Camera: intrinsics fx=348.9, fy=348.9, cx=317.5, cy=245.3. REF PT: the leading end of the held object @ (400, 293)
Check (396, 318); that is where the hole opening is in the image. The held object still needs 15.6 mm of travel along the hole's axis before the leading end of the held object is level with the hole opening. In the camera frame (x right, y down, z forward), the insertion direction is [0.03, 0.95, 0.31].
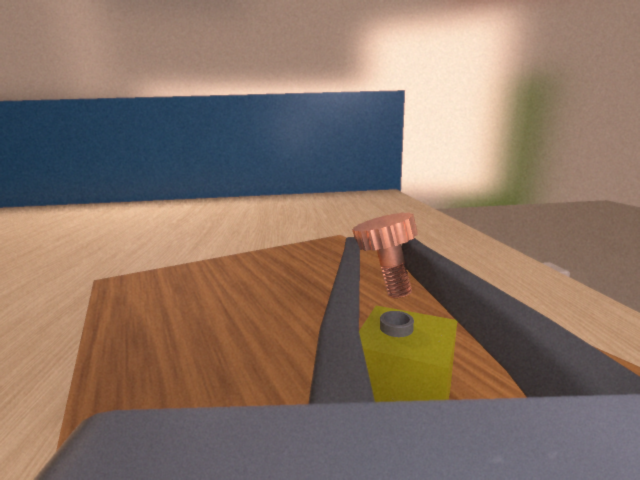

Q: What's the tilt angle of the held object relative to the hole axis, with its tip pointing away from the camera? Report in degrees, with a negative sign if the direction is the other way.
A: -2

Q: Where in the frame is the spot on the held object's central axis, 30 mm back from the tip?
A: (385, 235)

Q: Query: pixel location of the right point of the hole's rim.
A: (409, 319)

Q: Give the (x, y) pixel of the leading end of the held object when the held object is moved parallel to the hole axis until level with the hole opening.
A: (398, 321)

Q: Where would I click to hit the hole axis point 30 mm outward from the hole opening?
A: (399, 263)

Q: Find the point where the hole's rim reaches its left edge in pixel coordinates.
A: (384, 317)

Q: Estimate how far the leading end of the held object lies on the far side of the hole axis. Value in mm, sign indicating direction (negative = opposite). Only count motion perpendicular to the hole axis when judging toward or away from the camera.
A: -3.3

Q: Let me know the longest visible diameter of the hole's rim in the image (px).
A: 26 px

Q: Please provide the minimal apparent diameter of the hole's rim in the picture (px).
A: 13 px

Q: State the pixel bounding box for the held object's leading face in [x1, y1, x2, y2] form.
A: [388, 288, 411, 298]

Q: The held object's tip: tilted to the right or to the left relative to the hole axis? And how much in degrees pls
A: Right, 15°

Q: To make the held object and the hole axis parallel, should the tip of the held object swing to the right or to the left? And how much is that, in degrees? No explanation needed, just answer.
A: Left, 15°
